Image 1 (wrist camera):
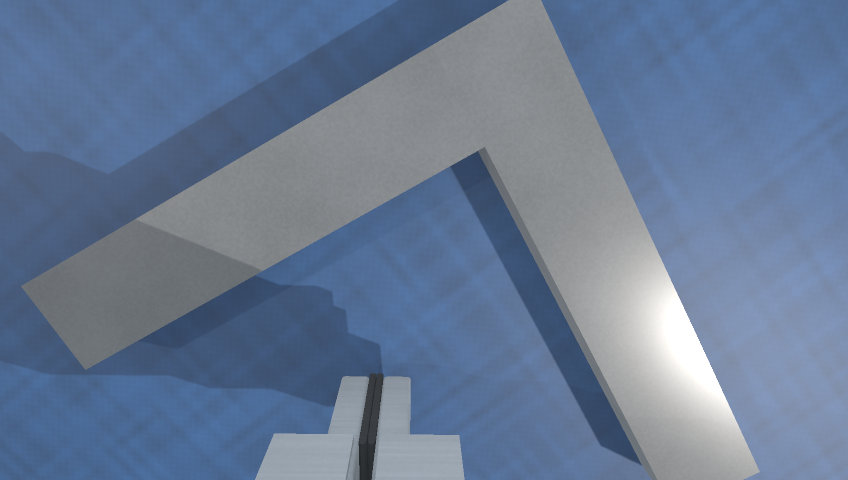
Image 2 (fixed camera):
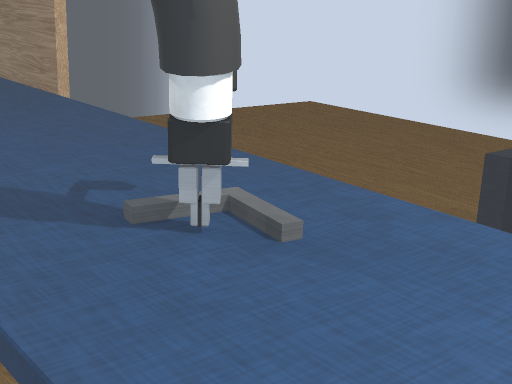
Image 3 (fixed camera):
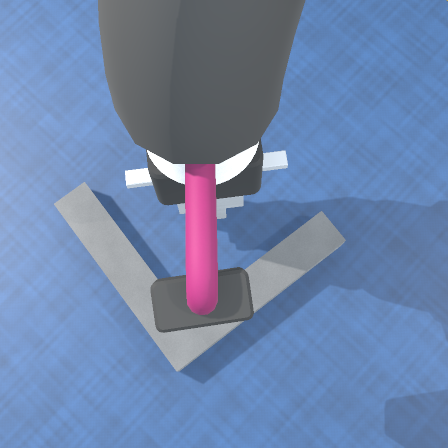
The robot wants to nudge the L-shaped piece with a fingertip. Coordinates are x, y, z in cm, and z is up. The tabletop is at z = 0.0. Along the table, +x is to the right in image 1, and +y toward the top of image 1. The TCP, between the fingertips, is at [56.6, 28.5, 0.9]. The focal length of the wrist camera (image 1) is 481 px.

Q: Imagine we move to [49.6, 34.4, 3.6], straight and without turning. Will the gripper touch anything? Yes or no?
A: No
